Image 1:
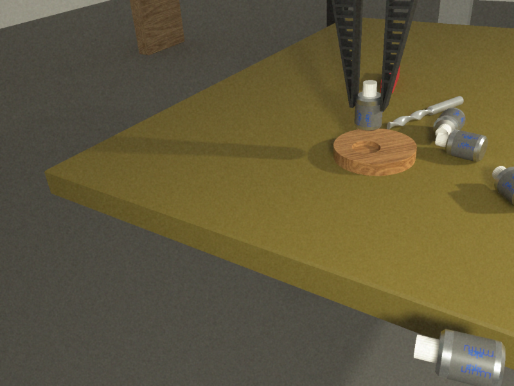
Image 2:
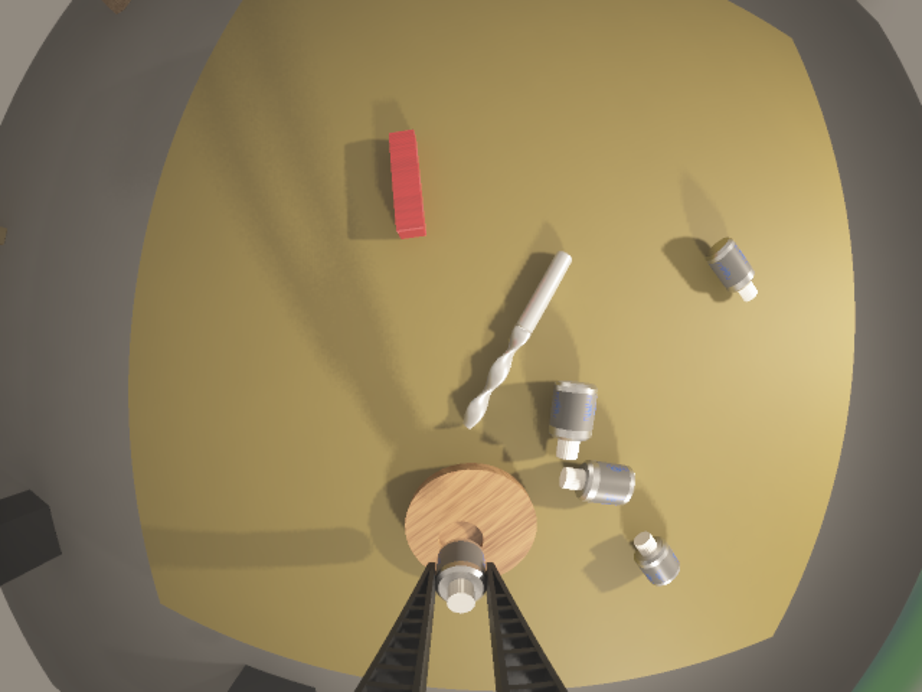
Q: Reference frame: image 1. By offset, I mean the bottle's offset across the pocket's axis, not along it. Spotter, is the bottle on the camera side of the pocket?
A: No
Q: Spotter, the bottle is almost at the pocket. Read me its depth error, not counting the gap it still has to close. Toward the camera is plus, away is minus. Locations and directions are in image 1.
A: -1.6 mm
